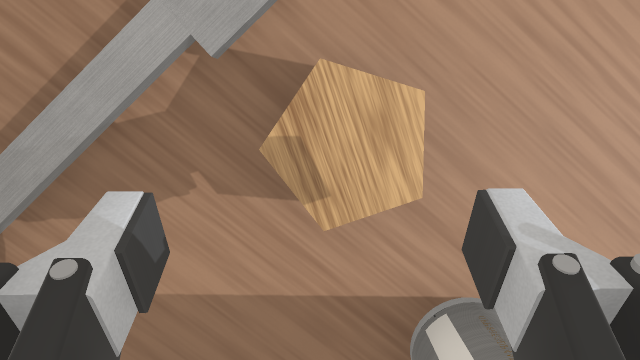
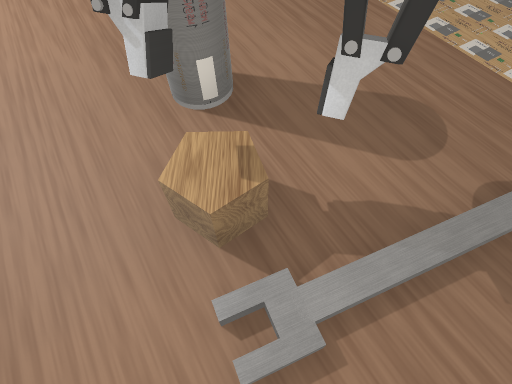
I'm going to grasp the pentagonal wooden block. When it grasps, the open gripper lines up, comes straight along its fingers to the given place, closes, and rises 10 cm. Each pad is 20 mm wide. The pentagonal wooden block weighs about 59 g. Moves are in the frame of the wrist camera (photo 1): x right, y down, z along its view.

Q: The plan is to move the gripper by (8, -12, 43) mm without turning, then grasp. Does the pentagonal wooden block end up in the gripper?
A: No
